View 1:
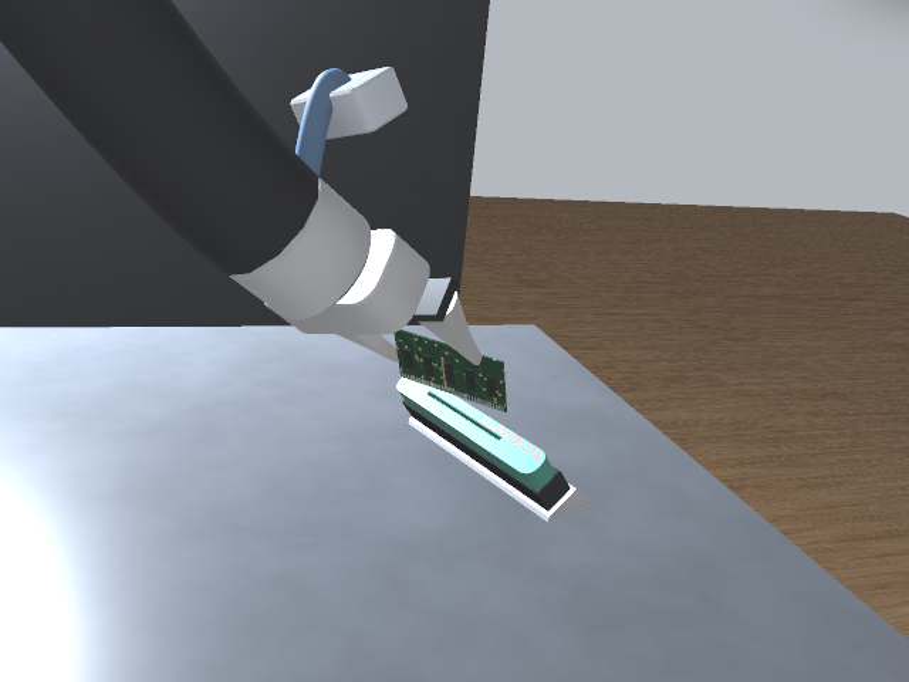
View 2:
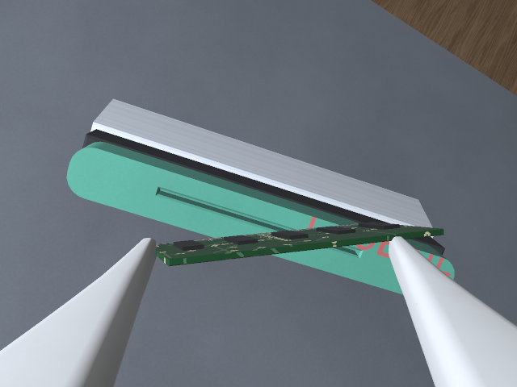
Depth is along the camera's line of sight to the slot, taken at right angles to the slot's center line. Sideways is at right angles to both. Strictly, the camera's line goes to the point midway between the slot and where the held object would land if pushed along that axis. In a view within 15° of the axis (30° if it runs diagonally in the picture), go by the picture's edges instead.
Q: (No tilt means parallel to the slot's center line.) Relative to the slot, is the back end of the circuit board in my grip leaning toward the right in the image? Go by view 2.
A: Yes
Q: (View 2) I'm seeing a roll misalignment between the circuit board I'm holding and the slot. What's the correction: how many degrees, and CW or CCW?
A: 20° CW
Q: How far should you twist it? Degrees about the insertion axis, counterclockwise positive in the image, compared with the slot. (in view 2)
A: -20
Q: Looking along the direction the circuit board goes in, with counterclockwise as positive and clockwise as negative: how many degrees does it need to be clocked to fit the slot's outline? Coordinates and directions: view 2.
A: -20°
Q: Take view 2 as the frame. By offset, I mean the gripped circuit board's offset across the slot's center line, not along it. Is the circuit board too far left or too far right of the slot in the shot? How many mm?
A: Right, 0.9 mm
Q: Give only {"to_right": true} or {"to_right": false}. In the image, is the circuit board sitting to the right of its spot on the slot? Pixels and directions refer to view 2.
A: {"to_right": true}
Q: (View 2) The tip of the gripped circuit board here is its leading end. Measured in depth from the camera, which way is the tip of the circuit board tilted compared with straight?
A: Away from the camera
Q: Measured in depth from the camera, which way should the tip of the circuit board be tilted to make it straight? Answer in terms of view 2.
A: Toward the camera
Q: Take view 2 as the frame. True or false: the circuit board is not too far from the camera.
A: True
